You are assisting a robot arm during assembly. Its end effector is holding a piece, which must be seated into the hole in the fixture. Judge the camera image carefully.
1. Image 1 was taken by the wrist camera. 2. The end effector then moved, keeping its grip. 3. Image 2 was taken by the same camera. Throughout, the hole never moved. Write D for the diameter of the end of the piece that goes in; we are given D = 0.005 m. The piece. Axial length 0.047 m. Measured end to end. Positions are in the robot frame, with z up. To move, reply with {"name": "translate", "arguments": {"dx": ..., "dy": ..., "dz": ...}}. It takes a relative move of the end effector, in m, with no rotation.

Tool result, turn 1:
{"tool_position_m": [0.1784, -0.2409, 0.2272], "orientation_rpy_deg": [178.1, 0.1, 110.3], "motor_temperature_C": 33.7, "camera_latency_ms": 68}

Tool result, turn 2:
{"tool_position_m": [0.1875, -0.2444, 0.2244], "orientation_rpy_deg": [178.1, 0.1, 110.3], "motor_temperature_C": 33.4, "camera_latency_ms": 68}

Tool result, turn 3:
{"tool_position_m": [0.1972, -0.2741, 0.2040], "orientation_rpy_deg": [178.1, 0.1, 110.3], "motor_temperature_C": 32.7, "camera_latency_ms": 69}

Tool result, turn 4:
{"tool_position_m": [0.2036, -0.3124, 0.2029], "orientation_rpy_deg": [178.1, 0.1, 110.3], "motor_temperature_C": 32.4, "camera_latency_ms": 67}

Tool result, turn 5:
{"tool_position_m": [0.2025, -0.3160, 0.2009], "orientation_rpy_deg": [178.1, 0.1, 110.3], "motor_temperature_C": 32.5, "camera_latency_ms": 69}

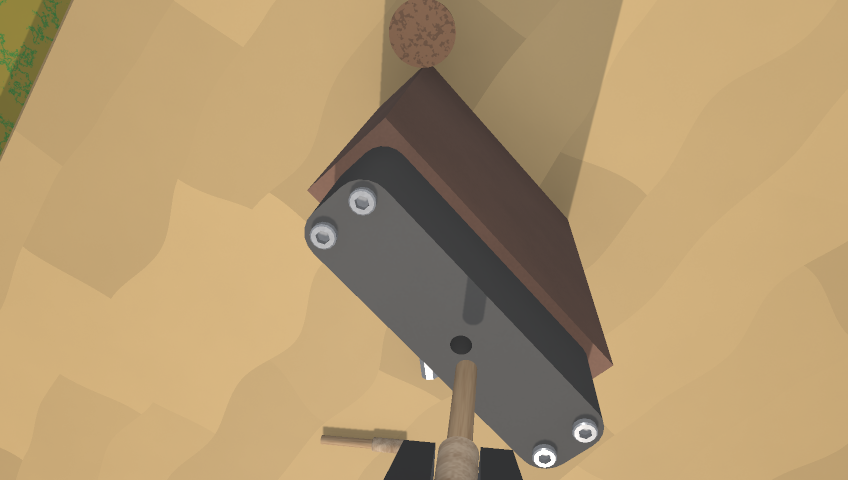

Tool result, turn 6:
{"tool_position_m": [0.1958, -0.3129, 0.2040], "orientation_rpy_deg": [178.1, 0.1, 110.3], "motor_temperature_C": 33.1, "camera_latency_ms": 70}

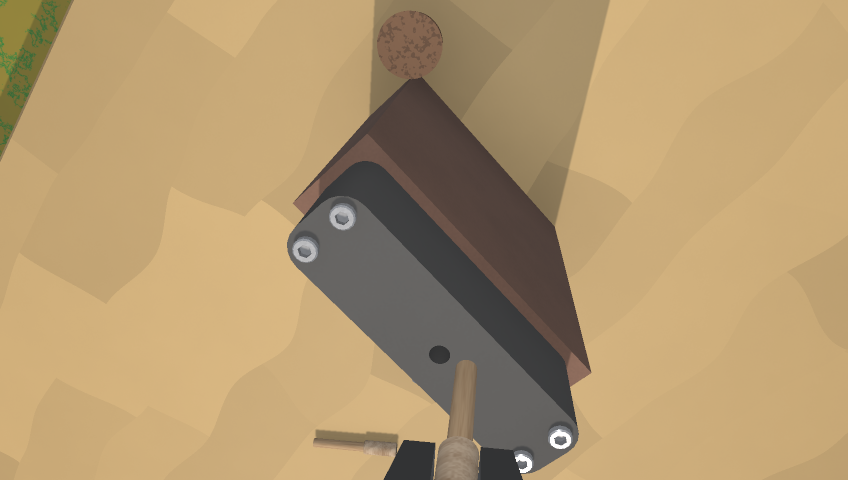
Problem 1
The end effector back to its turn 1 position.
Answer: {"name": "translate", "arguments": {"dx": -0.0174, "dy": 0.0720, "dz": 0.0232}}
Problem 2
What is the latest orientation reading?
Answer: [178.1, 0.1, 110.3]
